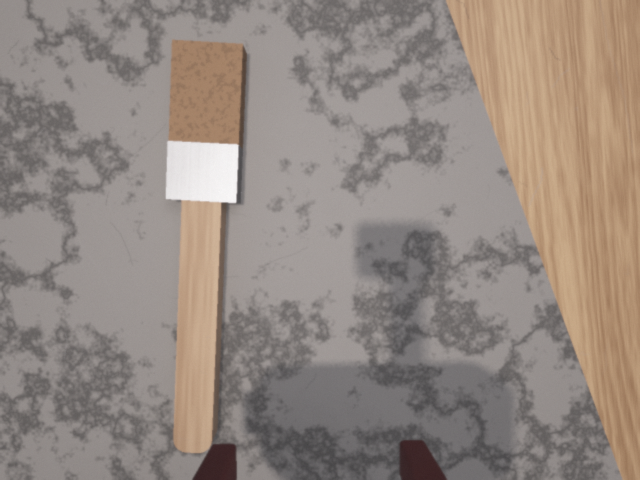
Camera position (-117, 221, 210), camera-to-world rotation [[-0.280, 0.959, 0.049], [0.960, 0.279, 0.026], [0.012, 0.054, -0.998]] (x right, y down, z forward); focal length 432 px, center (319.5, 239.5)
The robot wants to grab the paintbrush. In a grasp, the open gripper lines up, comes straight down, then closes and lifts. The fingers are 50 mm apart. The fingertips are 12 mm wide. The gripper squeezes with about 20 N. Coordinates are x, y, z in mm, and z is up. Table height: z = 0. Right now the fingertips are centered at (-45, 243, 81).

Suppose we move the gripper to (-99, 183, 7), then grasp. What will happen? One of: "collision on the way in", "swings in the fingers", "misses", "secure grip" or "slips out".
secure grip
